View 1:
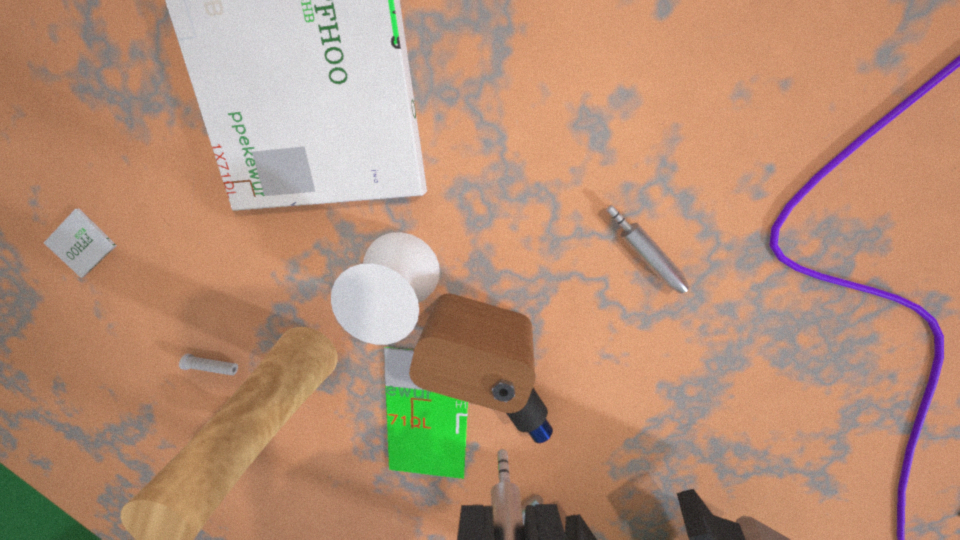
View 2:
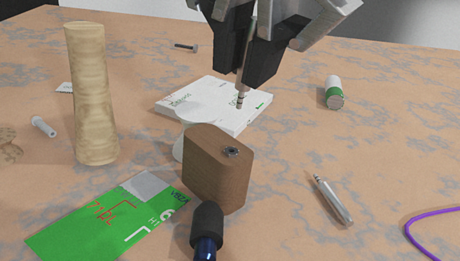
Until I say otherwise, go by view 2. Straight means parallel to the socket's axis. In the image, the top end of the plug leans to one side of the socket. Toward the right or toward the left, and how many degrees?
Toward the right, 2°
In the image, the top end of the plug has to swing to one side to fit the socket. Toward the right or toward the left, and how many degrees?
Toward the left, 2°
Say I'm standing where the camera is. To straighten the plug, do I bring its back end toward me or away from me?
Away
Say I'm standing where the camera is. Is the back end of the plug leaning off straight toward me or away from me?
Toward
